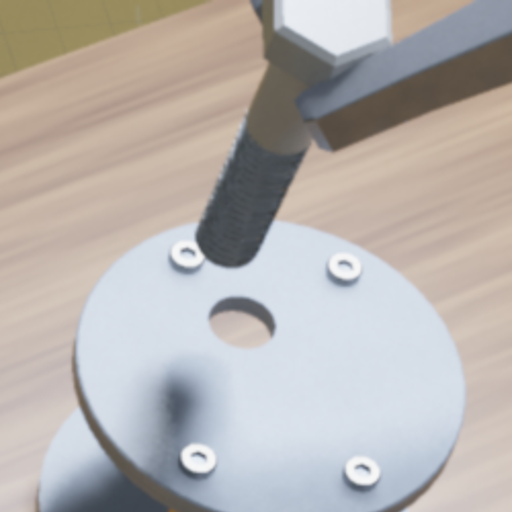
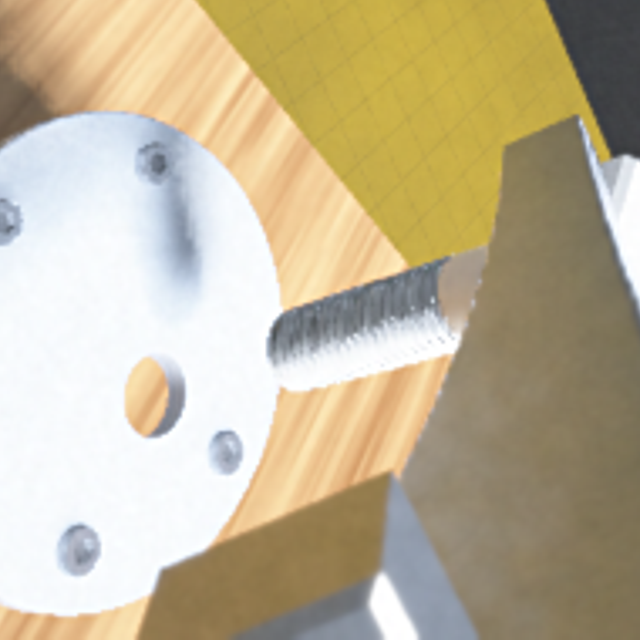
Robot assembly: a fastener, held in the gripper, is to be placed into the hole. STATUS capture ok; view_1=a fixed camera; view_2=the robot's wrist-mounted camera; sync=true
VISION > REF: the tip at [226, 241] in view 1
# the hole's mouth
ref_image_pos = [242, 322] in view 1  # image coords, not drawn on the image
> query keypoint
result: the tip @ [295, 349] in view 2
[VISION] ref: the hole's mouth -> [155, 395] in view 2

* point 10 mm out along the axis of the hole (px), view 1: [253, 285]
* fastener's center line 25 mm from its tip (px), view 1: [263, 162]
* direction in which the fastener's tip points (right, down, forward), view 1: [-0.14, 0.45, 0.88]
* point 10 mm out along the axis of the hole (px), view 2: [199, 392]
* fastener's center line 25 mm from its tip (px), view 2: [411, 315]
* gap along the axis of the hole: 24 mm
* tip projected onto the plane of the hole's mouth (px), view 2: [187, 359]
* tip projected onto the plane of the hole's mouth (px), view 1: [201, 329]

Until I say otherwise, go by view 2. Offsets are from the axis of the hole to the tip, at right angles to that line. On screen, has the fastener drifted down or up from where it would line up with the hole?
Up

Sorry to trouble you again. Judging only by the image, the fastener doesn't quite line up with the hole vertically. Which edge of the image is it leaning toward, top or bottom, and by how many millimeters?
Top, 5 mm

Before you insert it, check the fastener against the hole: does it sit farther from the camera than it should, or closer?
Farther

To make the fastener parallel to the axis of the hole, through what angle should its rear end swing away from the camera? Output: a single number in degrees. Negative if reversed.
+6

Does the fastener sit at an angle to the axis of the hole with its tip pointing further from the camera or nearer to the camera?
further

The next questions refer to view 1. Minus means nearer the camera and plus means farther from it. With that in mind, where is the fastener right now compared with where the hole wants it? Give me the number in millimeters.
-4 mm

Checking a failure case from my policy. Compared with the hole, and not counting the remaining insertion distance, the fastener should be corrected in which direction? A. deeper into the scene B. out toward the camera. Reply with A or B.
A

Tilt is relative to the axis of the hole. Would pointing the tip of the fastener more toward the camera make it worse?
No

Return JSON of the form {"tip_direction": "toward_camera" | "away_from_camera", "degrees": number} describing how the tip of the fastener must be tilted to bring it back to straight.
{"tip_direction": "toward_camera", "degrees": 7}

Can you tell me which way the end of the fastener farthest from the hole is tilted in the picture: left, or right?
Right
